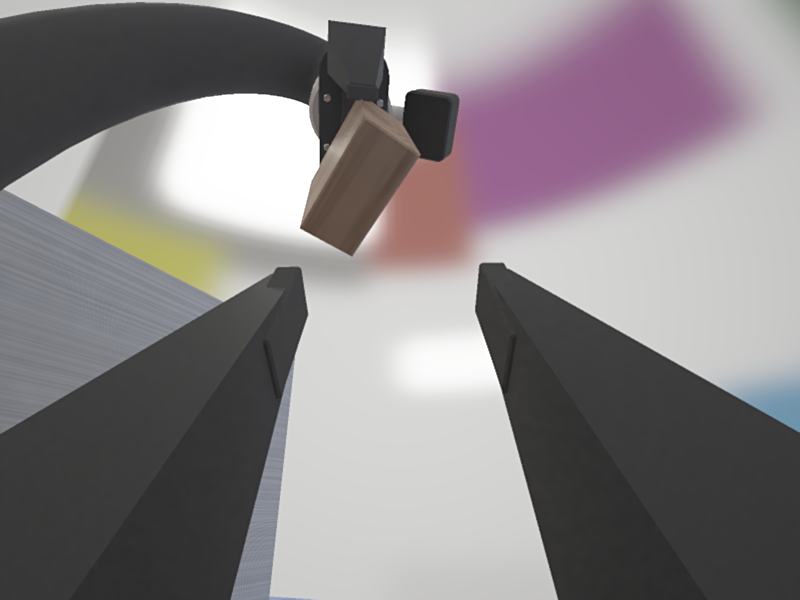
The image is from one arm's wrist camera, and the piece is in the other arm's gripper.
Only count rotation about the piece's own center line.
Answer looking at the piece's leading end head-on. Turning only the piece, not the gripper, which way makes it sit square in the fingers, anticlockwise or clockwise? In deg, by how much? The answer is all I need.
Anticlockwise, 28°

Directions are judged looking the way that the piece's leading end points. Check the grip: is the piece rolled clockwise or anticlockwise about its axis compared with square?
Anticlockwise

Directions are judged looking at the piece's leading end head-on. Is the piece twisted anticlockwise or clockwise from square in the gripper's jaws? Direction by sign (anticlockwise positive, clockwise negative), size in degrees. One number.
-28
